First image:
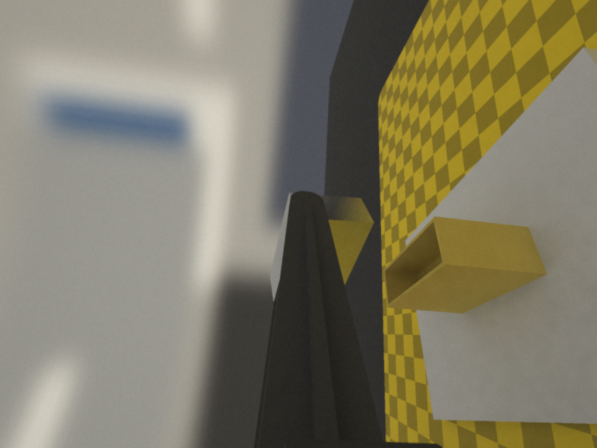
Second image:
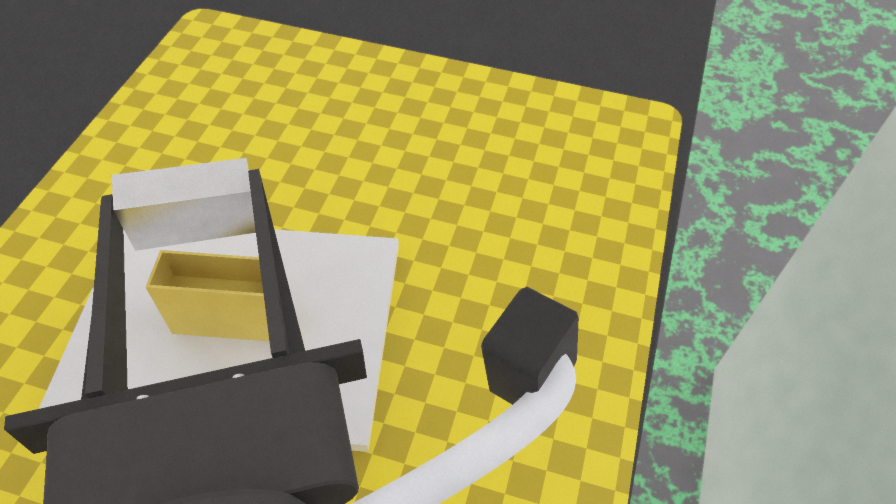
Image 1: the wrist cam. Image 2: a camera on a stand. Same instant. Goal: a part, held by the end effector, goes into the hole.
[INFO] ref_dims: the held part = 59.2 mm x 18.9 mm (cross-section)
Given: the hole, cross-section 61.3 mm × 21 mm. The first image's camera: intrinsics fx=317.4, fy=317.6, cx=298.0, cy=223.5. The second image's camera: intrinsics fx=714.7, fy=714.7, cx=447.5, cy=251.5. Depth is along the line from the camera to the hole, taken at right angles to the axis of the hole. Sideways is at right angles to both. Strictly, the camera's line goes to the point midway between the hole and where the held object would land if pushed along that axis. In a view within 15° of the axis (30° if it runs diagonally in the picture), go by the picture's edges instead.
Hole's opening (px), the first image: [408, 267]
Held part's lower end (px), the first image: [348, 252]
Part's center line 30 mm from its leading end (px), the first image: [294, 251]
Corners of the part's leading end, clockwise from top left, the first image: [361, 198], [374, 222], [337, 300], [329, 275]
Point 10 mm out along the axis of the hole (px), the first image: [390, 265]
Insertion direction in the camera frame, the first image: [0.99, 0.10, 0.11]
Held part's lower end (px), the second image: [197, 225]
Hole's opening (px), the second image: [213, 272]
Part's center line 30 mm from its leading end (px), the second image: [185, 192]
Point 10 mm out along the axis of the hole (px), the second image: [208, 261]
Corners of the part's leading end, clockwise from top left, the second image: [133, 218], [255, 200], [260, 232], [135, 250]
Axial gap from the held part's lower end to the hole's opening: 32.1 mm
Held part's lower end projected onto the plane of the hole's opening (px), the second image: [212, 262]
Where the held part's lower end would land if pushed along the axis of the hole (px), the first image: [405, 258]
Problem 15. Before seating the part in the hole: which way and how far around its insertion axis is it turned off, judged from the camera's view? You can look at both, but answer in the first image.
counterclockwise 19°
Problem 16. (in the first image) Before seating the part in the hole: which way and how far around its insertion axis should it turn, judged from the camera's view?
clockwise 19°
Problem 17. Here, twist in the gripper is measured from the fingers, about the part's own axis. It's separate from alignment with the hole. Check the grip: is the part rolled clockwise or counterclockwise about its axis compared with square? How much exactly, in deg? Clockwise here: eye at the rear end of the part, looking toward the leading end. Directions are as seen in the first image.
0°
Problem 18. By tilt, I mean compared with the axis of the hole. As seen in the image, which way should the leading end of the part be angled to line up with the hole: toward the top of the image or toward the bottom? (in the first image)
bottom
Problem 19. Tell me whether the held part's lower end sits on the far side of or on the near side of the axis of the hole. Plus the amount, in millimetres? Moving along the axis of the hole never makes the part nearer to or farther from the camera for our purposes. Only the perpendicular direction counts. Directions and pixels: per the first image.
Far side, 4.5 mm
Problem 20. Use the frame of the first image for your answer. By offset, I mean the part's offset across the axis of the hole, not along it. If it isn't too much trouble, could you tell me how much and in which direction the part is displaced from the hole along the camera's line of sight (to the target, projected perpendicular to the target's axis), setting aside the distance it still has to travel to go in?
4.5 mm away from the camera
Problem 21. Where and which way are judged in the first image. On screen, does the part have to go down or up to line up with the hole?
Down
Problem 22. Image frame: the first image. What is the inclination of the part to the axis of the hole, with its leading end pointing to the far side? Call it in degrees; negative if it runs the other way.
+9
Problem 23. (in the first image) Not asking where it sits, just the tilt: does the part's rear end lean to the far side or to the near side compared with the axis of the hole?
Near side
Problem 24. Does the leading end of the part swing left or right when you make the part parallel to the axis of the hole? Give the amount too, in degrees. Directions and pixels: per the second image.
Right, 1°
